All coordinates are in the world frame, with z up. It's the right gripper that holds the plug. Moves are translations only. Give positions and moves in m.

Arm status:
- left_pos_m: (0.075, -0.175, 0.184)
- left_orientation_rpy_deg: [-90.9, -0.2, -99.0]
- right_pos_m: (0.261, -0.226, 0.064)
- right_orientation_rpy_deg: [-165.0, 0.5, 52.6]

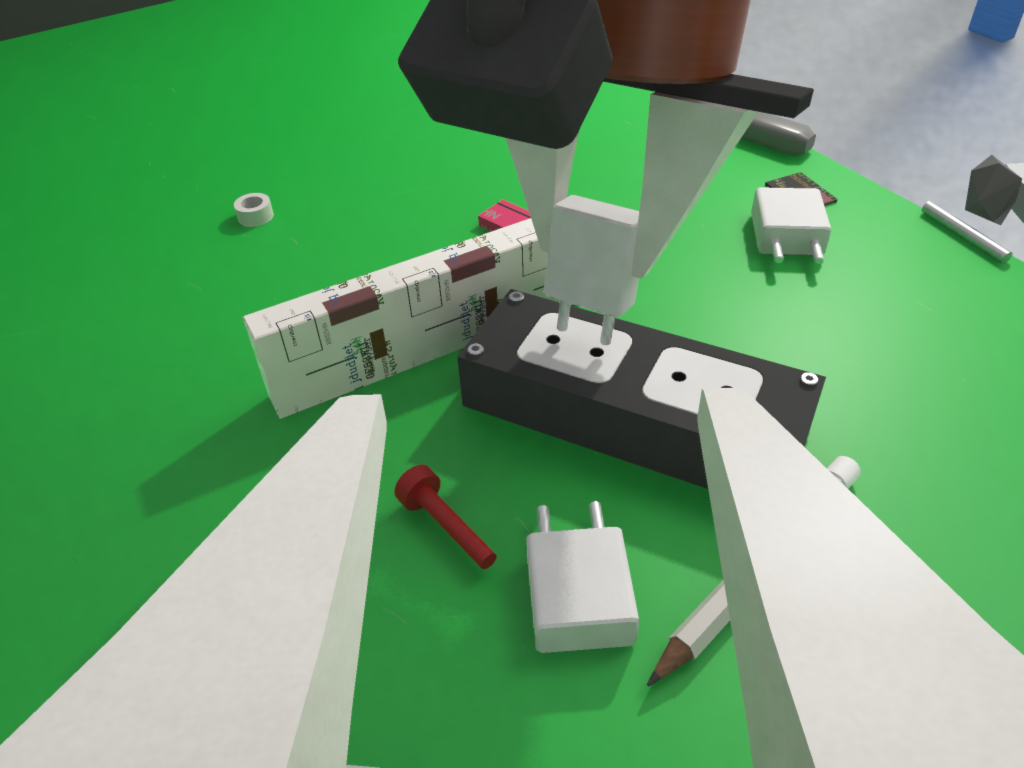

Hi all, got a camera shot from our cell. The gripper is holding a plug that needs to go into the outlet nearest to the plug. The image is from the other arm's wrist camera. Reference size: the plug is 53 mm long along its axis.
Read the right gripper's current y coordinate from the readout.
-0.226
